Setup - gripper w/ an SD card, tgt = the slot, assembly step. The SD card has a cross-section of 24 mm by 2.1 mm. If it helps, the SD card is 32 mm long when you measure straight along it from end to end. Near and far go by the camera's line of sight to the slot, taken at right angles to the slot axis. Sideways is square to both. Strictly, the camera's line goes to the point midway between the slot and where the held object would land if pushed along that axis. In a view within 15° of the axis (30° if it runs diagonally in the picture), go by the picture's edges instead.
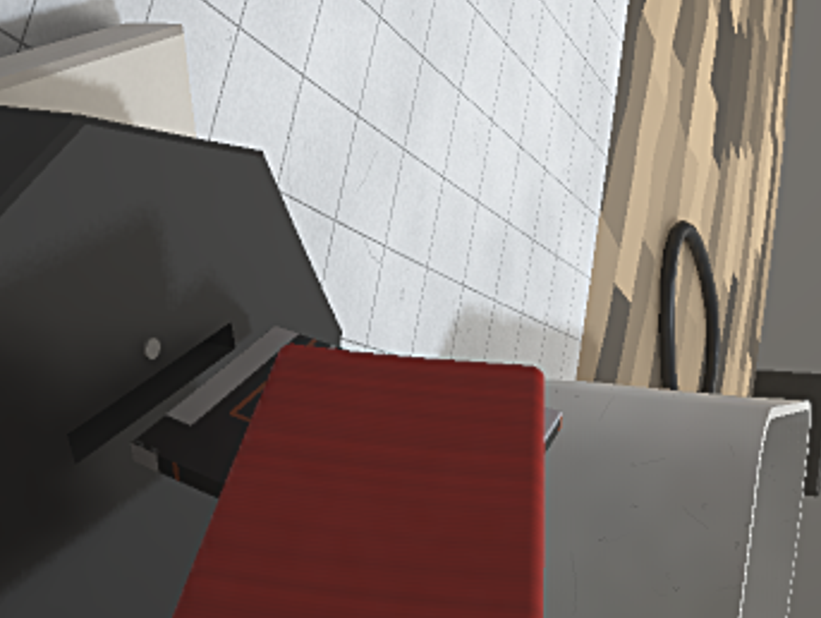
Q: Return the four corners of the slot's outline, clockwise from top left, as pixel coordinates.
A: (67, 434), (231, 321), (235, 348), (75, 464)

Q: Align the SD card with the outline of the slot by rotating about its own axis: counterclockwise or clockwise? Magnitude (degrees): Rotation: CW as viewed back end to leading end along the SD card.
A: clockwise, 2°

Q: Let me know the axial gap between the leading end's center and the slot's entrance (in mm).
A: 2.6 mm

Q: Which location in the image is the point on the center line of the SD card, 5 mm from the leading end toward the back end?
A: (249, 404)

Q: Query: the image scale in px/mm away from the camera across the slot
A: 6.6

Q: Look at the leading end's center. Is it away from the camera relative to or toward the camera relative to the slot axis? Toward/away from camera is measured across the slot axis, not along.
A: away

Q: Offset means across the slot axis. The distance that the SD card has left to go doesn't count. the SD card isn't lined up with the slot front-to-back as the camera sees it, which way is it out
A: back, away from the camera

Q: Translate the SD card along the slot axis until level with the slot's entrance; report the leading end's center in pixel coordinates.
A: (186, 383)

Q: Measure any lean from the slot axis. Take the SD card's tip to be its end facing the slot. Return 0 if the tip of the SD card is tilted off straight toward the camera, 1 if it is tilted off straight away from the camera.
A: 0

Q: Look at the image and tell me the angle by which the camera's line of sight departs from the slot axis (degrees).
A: 51°

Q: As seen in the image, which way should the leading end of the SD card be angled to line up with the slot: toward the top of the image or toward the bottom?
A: bottom

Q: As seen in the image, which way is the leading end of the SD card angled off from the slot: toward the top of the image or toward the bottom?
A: top
